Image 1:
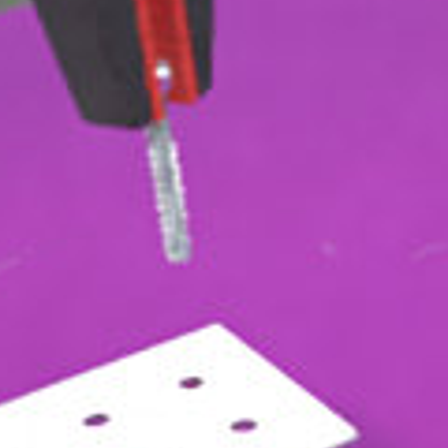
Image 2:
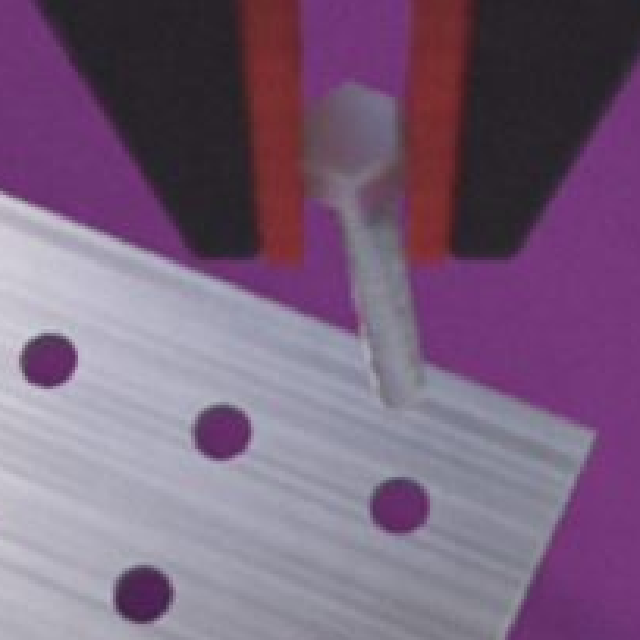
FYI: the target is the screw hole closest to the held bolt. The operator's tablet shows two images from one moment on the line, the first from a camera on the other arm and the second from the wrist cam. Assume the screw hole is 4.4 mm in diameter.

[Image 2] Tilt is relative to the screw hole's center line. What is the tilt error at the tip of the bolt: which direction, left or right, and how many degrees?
Right, 4°
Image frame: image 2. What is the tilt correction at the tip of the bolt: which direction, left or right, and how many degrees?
Left, 4°
